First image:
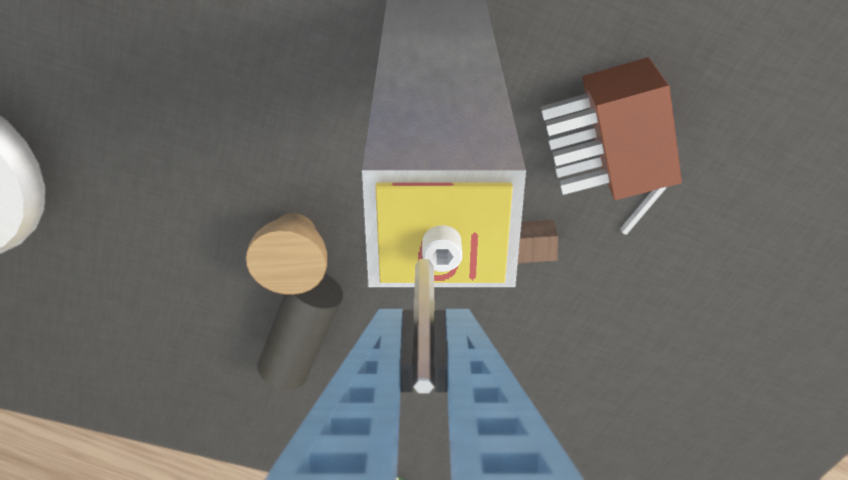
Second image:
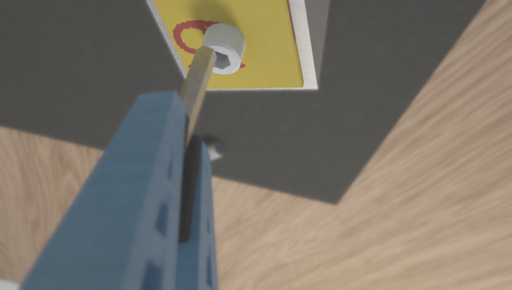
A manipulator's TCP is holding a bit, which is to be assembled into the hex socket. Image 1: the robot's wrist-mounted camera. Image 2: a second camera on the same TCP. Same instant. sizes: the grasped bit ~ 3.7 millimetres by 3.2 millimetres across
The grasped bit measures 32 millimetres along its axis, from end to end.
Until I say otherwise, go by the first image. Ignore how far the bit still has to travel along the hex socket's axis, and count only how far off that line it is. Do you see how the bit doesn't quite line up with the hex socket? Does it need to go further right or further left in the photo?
It needs to go further right.
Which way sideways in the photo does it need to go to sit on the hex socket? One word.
right
